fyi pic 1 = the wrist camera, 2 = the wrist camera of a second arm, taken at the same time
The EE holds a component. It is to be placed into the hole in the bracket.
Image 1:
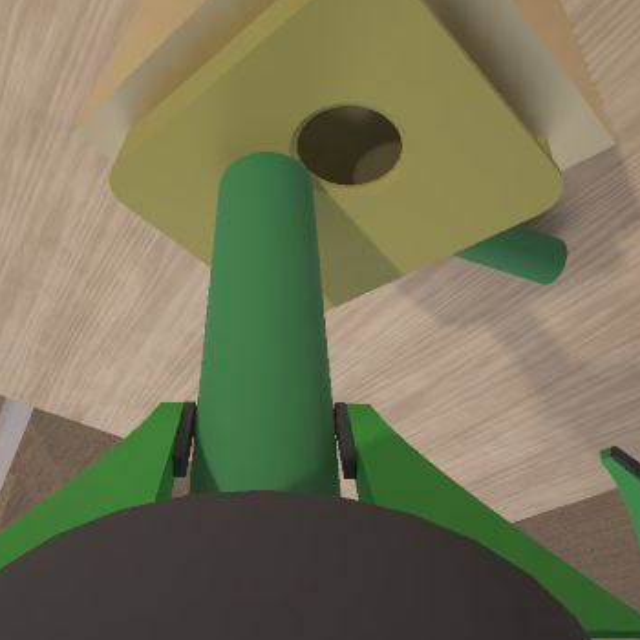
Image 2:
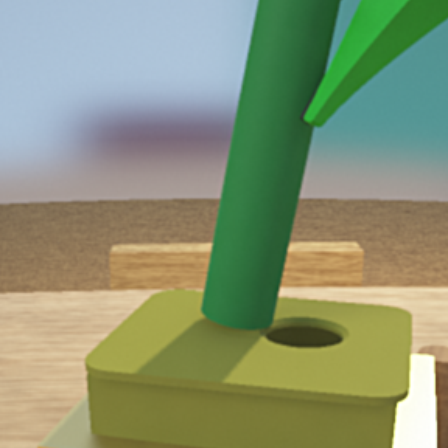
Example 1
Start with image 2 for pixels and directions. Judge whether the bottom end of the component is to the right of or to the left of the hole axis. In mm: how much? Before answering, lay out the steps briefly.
Tip at [237, 314], hole at [304, 331]
Gap along the axis ≈ 2.6 mm
Pushed straight in, it lands at [237, 321]
Its miss has a component of 67.6 px to the left
Scale that way ≈ 2.63 px/mm
Offset = 67.6 / 2.63 = 25.7 mm
=> left, 25.7 mm
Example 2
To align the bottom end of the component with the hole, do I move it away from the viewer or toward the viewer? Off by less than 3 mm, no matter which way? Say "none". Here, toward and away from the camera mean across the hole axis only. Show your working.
Image 2: tip at [237, 314], hole at [304, 331]
Image 1: tip at [265, 192], hole at [348, 153]
Let g be the gap along the axis, d the offset away from image 2's camera, and s the offset to the right in image 2
s ≈ -25.7 mm
In image 2 it looks 5.5 mm out along the axis: 0.94 g + 0.34 d + 0.02 s = 5.5
In image 1 it looks -23.8 mm across the axis (right is positive): -0.79 d + 0.62 s = -23.8
Solving: g = 2.8 mm, d = 10.0 mm
=> toward
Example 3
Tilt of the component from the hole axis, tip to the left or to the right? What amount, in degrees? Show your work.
Tip at [237, 314]
50 mm back along its center line: [261, 189]
If it were straight, that would be at [238, 186]
The difference has a component of 23.0 px to the right
At about 2.73 px/mm, that's 23.0 / 2.73 = 8.4 mm
Its tail end leans asin(8.4 / 50) = 10° that way, so its tip points to the left
=> left, 10 degrees
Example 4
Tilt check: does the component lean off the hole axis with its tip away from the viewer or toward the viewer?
away
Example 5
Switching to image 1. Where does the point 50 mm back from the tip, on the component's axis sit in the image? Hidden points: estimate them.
[265, 313]
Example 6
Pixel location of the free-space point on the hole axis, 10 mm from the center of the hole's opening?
[347, 176]
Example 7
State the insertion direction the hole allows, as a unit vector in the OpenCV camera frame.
[0.14, -0.74, 0.66]
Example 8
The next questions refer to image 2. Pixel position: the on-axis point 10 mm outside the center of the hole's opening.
[305, 306]
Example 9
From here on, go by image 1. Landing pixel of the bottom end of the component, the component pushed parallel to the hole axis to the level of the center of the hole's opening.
[267, 186]
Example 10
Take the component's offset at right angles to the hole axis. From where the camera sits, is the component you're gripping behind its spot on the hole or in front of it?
Behind
